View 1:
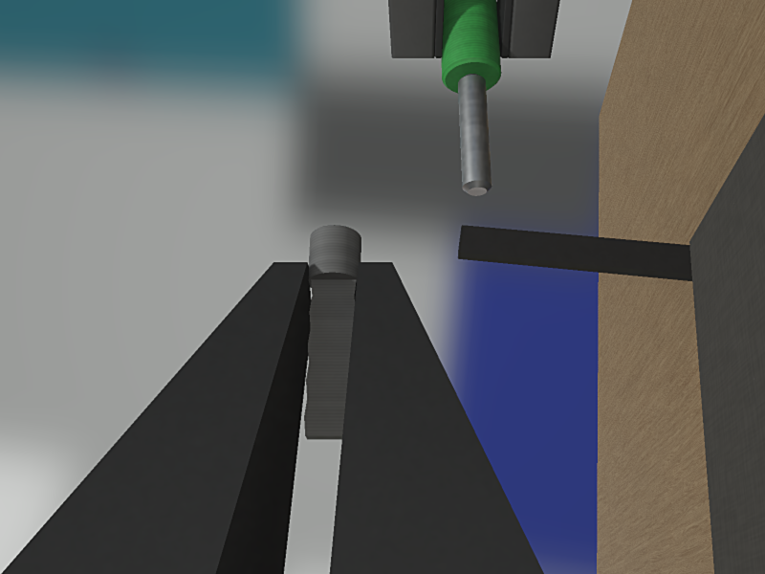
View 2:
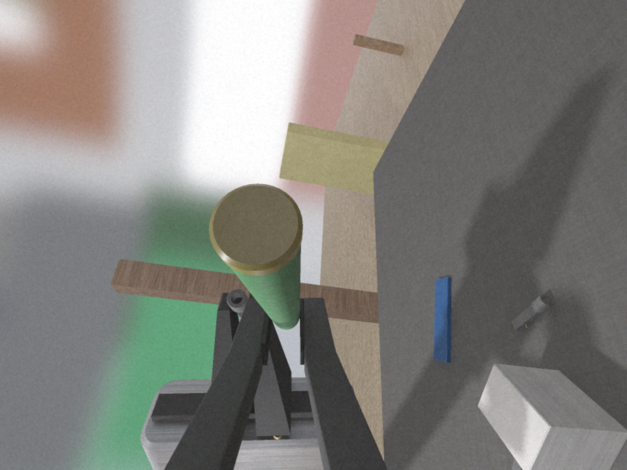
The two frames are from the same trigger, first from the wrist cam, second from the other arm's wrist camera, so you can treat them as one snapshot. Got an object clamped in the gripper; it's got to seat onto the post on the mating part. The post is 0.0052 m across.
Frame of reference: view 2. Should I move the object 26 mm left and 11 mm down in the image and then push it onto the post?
Not yet. That move goes the wrong way. Swing the object's rear end 6 degrees up in the image, pivoting on its leading end. Shift the object 26 mm right and 11 mm down in the image. Then slide it straight on.
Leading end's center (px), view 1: [335, 236]
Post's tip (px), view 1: [477, 191]
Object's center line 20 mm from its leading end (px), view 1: [332, 335]
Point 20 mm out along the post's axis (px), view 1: [482, 300]
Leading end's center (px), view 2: [236, 298]
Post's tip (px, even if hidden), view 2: [288, 321]
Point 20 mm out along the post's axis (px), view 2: [289, 324]
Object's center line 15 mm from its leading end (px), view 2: [241, 305]
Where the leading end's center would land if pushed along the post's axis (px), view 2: [235, 297]
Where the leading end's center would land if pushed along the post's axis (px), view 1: [336, 219]
